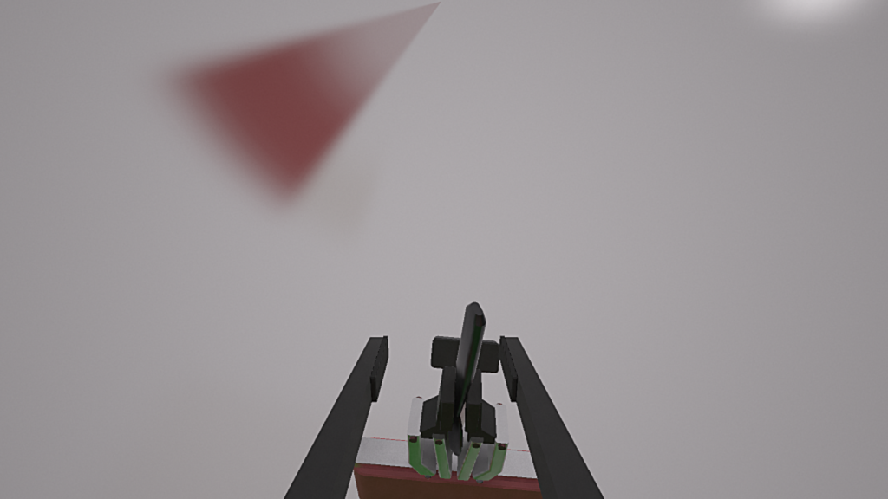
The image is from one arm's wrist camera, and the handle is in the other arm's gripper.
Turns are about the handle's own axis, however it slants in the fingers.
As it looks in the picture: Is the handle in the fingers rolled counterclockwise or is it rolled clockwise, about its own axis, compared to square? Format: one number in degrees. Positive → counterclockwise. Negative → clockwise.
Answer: 23
